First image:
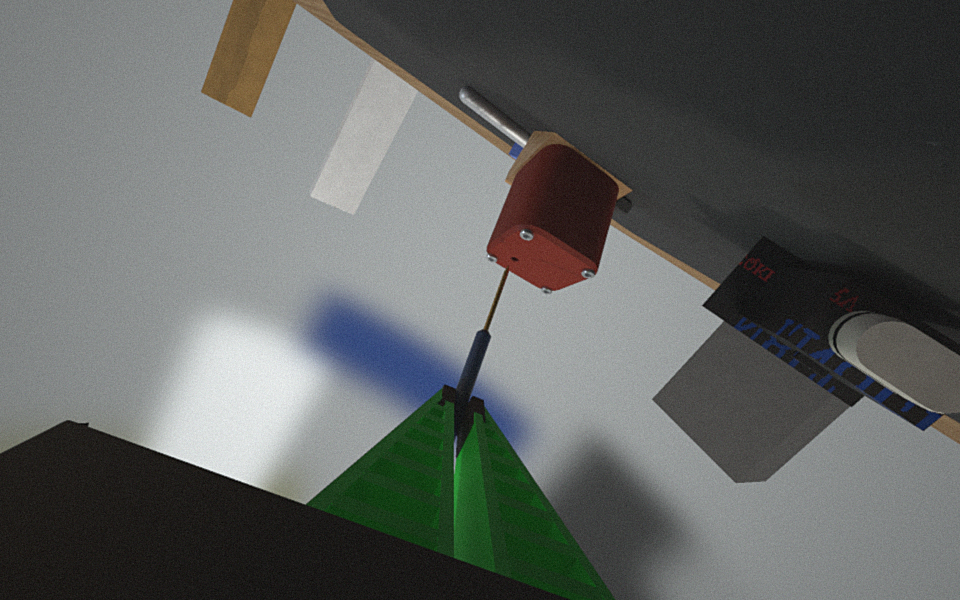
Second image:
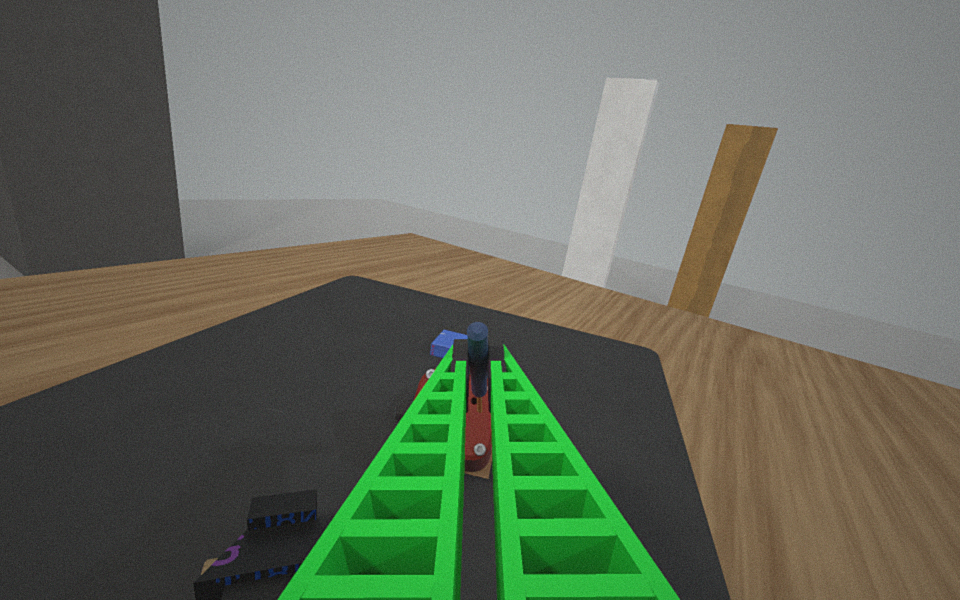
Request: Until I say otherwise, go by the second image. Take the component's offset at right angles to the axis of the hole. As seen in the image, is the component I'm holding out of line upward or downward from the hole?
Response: downward
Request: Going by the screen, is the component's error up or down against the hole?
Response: The error is down on the screen.
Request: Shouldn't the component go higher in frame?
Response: Yes
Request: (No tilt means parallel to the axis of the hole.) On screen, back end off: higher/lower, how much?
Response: Higher, 2°
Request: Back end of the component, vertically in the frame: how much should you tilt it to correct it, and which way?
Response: 2°, down
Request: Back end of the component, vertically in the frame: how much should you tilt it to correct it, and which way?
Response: 2°, down
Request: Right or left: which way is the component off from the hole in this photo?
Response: It's off to the right.
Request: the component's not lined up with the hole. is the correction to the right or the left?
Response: to the left
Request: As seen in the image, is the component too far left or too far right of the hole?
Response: Too far right
